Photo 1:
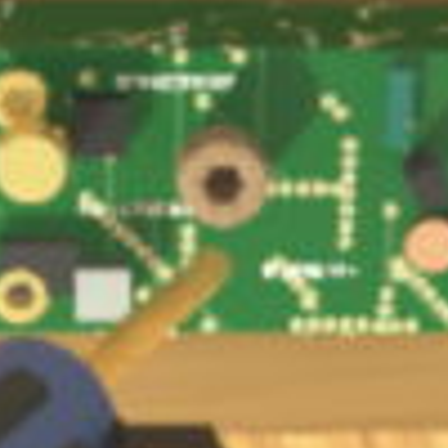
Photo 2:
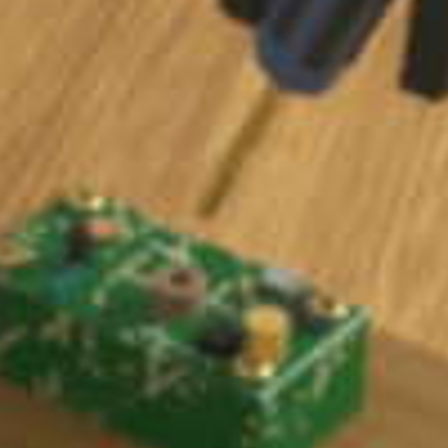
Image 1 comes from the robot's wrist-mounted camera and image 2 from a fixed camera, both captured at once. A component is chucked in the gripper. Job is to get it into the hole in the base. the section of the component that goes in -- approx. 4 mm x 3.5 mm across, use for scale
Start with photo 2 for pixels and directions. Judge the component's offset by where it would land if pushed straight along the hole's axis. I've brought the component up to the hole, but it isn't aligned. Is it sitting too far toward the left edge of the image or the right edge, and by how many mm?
The right edge, 4.2 mm
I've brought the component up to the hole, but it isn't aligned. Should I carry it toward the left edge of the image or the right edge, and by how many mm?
The left edge, 4.2 mm
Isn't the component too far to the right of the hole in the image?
Yes
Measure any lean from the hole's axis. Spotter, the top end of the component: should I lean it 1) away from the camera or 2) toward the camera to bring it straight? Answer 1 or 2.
1
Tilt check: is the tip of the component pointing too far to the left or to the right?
left
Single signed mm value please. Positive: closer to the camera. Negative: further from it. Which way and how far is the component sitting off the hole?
-2.8
